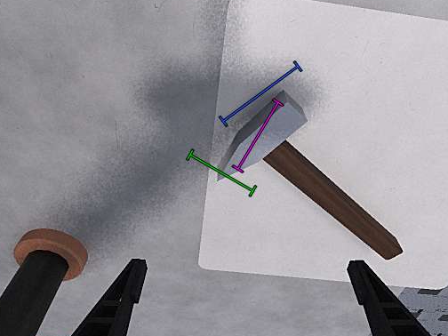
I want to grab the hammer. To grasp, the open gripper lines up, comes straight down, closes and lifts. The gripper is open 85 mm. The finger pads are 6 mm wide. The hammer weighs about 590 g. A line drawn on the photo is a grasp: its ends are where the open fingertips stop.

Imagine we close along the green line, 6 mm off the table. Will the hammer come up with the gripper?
No
